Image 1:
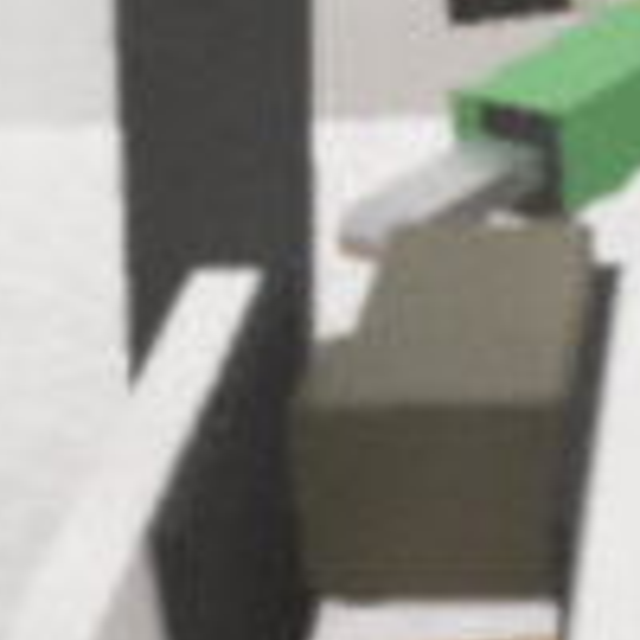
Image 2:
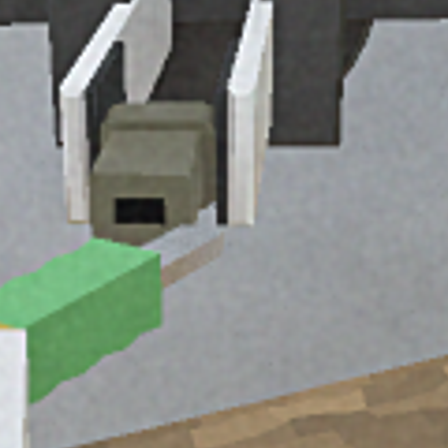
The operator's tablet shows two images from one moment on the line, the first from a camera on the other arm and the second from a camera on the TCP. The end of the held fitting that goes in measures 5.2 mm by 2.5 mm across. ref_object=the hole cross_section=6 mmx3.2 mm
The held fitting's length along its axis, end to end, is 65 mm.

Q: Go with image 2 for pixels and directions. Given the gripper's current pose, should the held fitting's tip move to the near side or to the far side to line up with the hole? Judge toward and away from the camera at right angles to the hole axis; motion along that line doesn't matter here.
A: Far side
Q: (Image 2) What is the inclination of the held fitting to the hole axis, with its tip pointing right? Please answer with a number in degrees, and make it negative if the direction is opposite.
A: 28
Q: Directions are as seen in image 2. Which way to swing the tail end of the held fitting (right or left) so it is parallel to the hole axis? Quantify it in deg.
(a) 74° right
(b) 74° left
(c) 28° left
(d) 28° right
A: d
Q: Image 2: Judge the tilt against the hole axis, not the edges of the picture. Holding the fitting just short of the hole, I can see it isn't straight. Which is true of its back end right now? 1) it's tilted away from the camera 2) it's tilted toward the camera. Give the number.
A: 1
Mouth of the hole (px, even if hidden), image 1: x=495, y=292
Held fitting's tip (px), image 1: x=357, y=248
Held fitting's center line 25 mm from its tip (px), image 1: x=587, y=112
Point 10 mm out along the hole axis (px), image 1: x=513, y=221
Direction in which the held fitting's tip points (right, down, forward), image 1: [-0.49, 0.43, -0.75]
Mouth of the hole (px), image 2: x=139, y=211
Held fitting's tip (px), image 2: x=212, y=234
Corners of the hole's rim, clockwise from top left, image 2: x=113, y=198, x=165, y=198, x=165, y=224, x=114, y=224
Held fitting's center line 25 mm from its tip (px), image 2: x=70, y=313
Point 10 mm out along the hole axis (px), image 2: x=127, y=243
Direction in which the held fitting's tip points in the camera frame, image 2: [0.63, -0.40, 0.67]
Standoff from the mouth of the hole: 6.6 mm
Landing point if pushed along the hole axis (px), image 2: x=217, y=213
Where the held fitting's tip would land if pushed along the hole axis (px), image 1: x=339, y=296
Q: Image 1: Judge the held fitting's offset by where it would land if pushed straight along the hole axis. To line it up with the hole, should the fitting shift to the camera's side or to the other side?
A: the camera's side
